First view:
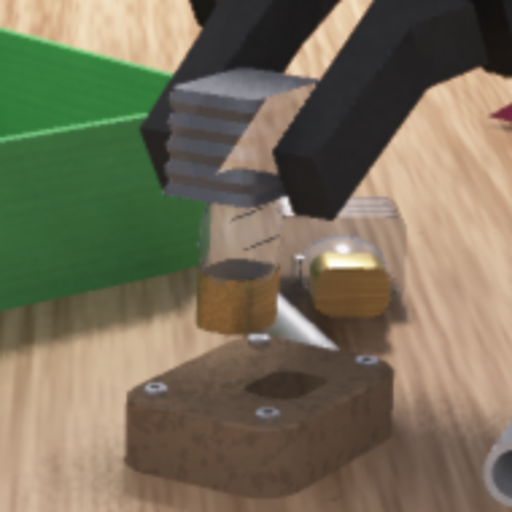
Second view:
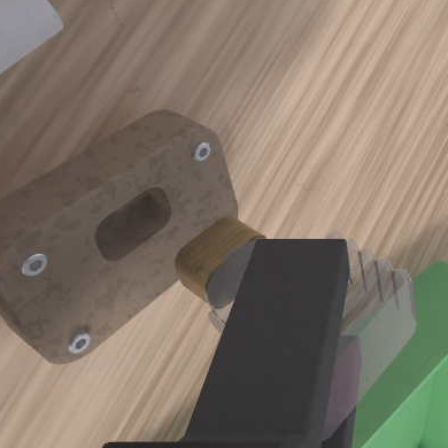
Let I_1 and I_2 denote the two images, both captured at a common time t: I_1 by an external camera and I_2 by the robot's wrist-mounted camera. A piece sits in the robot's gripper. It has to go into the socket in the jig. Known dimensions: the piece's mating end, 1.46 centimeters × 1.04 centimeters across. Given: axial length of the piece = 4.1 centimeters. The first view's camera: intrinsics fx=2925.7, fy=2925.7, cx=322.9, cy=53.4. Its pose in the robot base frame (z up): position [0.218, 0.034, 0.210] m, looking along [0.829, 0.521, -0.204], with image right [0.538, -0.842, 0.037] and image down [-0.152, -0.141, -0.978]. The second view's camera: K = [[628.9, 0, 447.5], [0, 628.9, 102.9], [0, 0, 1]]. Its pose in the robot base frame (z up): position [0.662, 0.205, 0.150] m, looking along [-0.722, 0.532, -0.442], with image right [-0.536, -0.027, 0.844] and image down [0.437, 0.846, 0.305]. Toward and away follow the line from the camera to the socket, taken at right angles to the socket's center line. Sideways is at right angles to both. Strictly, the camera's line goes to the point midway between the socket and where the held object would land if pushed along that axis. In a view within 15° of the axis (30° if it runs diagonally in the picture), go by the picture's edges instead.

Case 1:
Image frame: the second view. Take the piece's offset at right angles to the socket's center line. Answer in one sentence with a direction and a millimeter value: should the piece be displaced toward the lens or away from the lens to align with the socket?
It should be displaced 8.5 mm toward the lens.
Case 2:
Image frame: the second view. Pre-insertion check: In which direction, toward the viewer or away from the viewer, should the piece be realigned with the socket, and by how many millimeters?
Toward the viewer, 8.5 mm
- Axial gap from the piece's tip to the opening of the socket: 11.0 mm
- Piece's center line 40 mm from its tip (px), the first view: (248, 90)
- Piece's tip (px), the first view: (236, 324)
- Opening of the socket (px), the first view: (285, 384)
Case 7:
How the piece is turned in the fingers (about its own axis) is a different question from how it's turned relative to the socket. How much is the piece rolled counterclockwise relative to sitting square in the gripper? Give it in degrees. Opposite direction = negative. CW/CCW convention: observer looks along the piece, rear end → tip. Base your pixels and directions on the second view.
3
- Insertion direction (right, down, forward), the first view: [-0.04, 0.98, 0.20]
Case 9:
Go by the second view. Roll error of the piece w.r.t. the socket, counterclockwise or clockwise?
Counterclockwise
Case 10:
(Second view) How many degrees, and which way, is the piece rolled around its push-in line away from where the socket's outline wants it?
2° counterclockwise.
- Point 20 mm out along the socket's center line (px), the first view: (290, 271)
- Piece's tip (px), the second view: (208, 249)
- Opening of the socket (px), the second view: (135, 223)
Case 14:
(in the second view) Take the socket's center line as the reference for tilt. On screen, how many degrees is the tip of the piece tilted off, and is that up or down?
2°, up
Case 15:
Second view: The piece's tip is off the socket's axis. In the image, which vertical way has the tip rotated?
Up
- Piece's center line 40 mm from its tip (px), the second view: (363, 354)
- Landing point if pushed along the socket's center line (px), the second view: (171, 227)
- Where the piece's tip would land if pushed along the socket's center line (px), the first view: (234, 387)
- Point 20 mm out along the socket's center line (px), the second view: (205, 267)
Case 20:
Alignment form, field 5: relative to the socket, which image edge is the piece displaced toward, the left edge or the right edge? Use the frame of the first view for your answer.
Left edge
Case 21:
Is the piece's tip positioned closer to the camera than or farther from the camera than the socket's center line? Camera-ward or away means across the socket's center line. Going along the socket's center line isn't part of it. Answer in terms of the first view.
Closer
